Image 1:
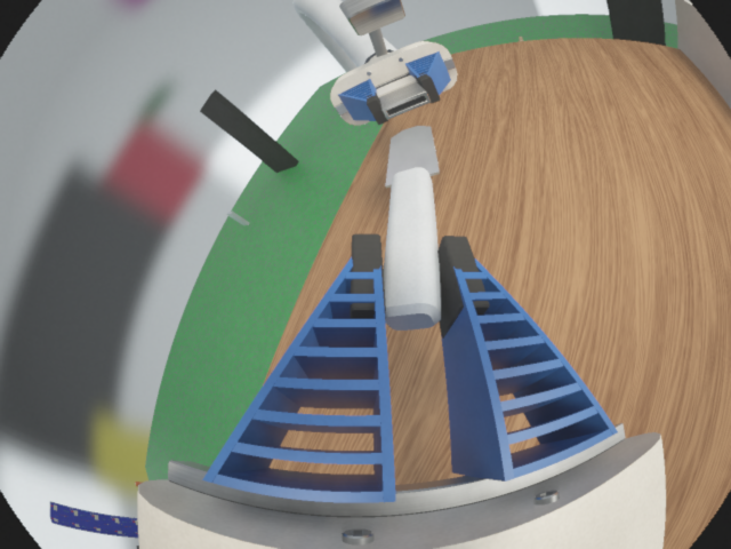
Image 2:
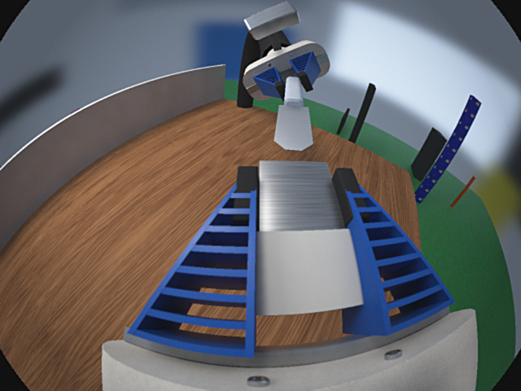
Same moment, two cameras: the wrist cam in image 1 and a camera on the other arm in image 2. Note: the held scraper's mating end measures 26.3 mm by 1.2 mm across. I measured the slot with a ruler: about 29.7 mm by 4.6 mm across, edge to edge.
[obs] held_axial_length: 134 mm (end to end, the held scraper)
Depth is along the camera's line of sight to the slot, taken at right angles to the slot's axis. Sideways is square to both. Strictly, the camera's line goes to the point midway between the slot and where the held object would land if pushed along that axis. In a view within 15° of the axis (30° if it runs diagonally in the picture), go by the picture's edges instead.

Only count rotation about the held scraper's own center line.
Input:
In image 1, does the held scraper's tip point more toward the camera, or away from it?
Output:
away
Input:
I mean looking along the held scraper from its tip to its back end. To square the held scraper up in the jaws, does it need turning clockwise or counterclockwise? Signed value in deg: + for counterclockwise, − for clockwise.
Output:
27
